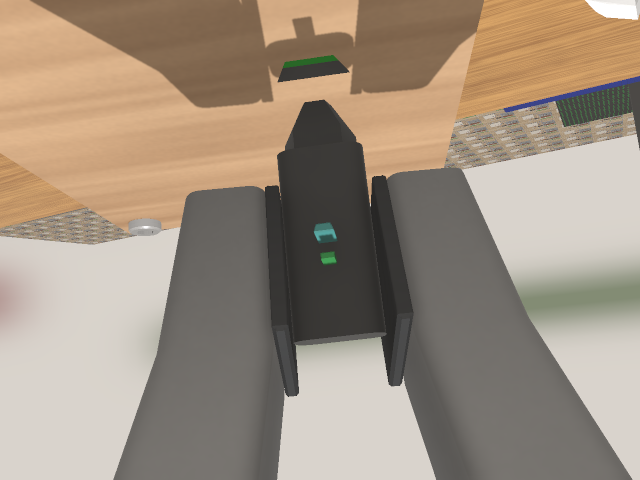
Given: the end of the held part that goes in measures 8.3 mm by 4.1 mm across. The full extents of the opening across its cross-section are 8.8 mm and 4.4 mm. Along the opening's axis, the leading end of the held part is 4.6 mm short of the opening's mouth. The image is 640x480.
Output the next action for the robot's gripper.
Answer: It's lined up and straight, so slide it straight in.
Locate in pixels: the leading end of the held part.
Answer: (315, 104)
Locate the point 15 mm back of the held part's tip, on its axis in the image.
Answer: (328, 230)
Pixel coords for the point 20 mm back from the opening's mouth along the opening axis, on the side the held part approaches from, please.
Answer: (328, 233)
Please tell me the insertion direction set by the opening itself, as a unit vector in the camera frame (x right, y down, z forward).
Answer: [-0.10, -0.96, 0.25]
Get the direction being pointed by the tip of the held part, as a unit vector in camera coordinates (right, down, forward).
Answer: [-0.10, -0.96, 0.25]
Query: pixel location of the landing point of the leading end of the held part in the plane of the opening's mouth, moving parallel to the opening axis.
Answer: (311, 68)
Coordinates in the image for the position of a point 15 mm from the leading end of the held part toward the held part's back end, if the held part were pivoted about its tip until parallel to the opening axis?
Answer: (328, 230)
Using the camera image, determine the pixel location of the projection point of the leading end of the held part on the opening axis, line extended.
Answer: (315, 104)
